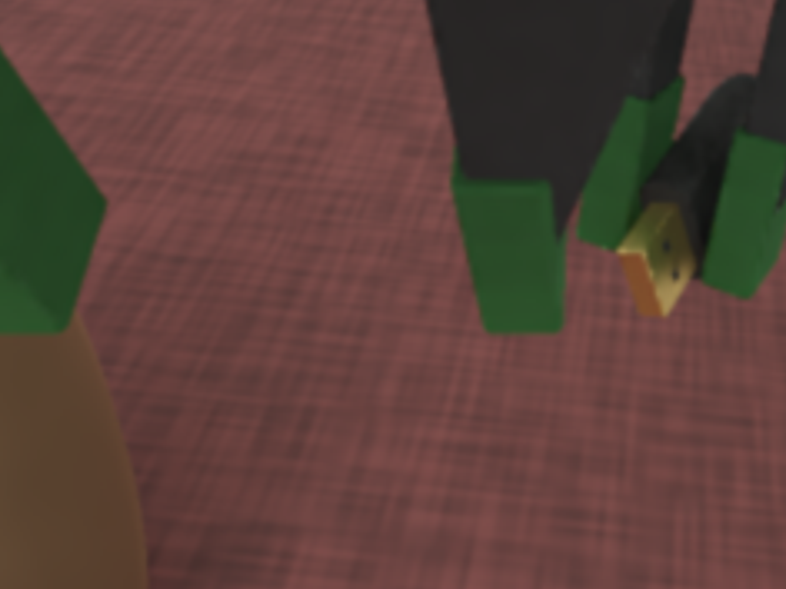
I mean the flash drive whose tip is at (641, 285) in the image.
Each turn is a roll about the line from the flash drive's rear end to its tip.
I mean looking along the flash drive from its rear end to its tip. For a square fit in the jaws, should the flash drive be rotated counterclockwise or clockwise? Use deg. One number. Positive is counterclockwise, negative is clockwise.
+21.0

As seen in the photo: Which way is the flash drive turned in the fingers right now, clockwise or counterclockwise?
counterclockwise

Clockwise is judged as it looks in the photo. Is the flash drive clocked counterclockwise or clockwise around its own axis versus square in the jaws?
counterclockwise

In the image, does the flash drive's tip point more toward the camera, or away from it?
toward

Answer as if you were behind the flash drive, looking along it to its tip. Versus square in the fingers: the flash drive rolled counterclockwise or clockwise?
clockwise
